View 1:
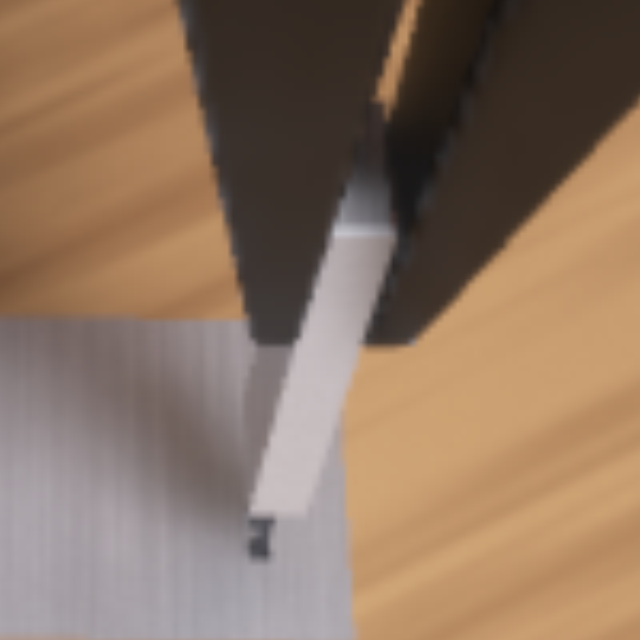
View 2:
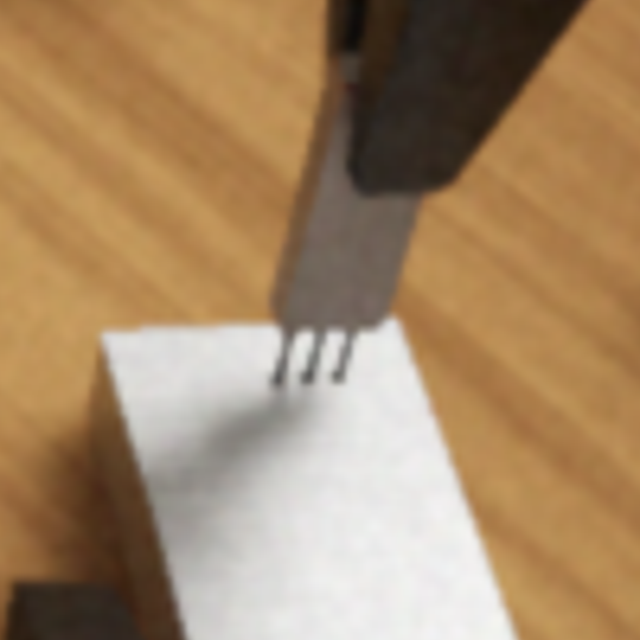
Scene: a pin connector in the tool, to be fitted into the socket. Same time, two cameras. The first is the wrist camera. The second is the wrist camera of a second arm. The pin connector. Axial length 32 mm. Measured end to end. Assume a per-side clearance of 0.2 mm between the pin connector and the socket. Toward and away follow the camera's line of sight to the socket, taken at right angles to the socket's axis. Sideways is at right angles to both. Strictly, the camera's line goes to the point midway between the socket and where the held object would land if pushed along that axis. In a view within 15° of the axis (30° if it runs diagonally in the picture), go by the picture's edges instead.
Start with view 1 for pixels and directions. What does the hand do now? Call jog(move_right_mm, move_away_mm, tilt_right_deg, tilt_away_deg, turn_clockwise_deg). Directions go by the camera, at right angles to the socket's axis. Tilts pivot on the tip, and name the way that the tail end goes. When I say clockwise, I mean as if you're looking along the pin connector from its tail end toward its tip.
jog(0.1, 0.1, 0, 0, 0)
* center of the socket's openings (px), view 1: [257, 517]
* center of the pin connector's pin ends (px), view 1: [256, 516]
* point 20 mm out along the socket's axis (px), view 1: [314, 317]
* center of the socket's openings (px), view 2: [307, 378]
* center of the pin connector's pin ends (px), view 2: [308, 377]
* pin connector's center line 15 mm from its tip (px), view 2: [347, 238]
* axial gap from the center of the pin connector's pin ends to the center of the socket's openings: 0.2 mm
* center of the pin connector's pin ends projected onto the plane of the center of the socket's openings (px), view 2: [308, 379]
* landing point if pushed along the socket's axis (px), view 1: [256, 518]
